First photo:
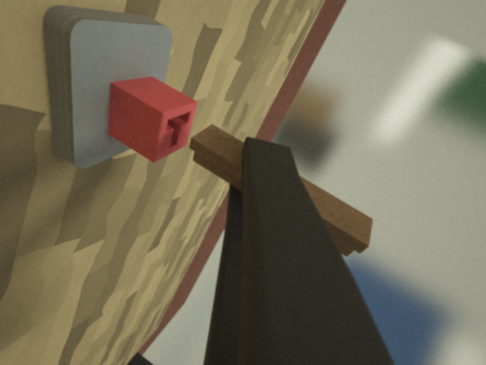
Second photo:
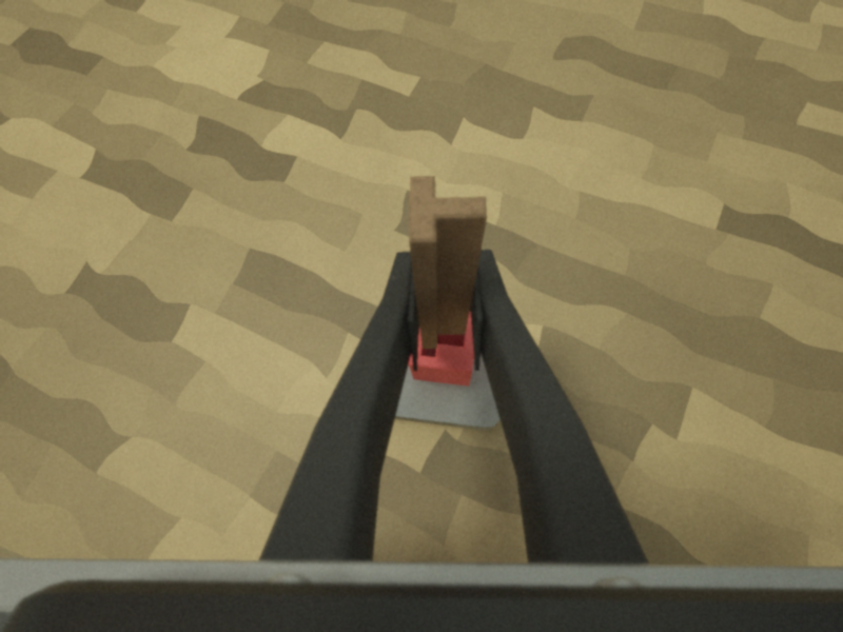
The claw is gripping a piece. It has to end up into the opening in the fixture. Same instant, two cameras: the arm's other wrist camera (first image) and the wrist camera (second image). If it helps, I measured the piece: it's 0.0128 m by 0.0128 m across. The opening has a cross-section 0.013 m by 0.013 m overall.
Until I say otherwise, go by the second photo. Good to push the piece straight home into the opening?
Not yet. Turn the piece 7 deg clockwise, as seen from its rear end. Then guide it straight in.
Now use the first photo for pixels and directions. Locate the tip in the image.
(198, 144)
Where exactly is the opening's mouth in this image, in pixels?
(176, 131)
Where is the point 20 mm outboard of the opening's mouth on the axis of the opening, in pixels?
(222, 158)
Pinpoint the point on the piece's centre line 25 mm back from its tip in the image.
(256, 180)
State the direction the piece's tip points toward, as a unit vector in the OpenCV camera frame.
[-0.84, -0.52, 0.15]
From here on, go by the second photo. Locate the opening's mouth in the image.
(443, 337)
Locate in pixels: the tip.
(443, 328)
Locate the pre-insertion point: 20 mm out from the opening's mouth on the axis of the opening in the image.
(443, 316)
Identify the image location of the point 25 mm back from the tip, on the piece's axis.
(444, 296)
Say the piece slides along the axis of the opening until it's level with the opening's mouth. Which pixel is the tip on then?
(444, 337)
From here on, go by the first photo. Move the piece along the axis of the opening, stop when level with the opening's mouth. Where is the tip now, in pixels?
(176, 132)
